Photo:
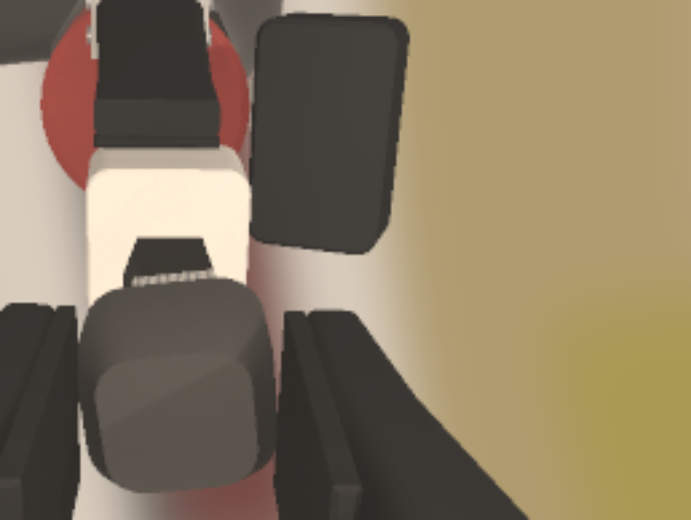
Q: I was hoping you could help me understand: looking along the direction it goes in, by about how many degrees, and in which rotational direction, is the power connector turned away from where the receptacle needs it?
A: 7° counterclockwise

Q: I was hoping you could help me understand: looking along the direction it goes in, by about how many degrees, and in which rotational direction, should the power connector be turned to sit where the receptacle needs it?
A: 7° clockwise

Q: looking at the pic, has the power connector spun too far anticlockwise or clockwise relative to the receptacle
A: anticlockwise

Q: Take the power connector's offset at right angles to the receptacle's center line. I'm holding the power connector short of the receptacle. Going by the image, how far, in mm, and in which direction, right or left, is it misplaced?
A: 0.9 mm, right

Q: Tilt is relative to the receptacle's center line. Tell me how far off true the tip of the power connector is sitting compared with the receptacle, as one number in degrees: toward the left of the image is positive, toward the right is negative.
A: -2°

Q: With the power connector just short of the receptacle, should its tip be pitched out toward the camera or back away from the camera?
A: Out toward the camera

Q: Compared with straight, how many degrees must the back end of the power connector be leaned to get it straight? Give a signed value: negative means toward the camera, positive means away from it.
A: +5°

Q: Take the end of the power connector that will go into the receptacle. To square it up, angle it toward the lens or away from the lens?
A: Toward the lens

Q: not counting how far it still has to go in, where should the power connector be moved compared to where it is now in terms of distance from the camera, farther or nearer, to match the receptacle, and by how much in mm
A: farther, 7.2 mm

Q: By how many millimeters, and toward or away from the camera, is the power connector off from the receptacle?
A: 7.2 mm toward the camera.

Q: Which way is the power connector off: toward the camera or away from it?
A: Toward the camera, 7.2 mm.
